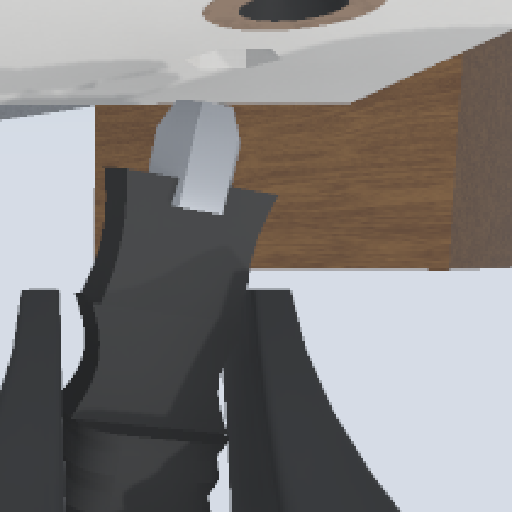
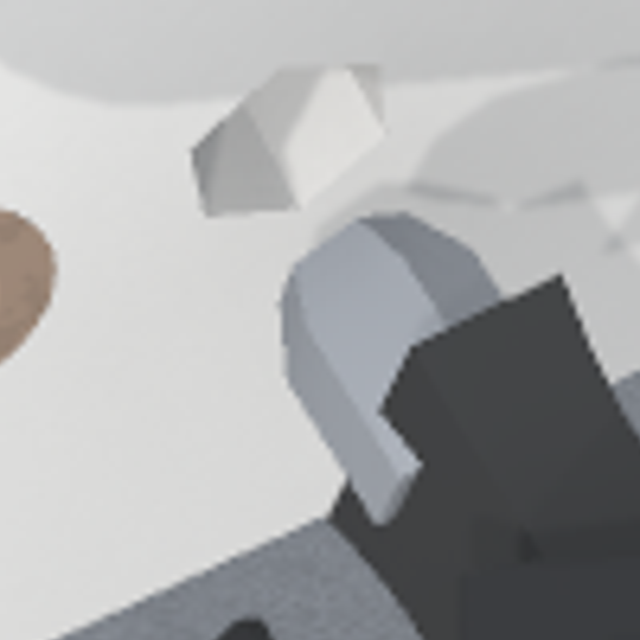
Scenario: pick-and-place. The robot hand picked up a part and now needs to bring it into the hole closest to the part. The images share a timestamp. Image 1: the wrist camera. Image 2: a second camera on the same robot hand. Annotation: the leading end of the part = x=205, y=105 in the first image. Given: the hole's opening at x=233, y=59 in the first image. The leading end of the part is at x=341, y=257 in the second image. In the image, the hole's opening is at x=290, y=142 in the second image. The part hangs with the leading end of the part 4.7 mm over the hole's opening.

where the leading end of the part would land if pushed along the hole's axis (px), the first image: x=207, y=59
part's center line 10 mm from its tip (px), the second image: x=458, y=441
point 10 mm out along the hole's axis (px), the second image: x=386, y=320
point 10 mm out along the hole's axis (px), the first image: x=230, y=155
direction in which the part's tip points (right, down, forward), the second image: [-0.51, -0.85, 0.14]
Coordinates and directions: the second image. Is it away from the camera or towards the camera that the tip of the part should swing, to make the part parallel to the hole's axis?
away
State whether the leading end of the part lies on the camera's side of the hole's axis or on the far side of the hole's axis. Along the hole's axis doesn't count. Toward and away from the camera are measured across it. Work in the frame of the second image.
far side
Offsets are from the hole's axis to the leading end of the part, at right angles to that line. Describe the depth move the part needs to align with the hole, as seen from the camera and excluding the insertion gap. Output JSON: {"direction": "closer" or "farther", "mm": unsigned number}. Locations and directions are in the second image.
{"direction": "closer", "mm": 2.7}
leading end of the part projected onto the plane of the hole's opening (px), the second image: x=298, y=176
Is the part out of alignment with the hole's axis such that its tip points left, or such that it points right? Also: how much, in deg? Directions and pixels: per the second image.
left, 3.8 degrees
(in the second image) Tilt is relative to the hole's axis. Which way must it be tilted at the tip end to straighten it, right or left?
right
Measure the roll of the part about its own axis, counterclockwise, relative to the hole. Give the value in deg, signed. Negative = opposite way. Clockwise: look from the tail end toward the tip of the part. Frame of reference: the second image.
-12.7
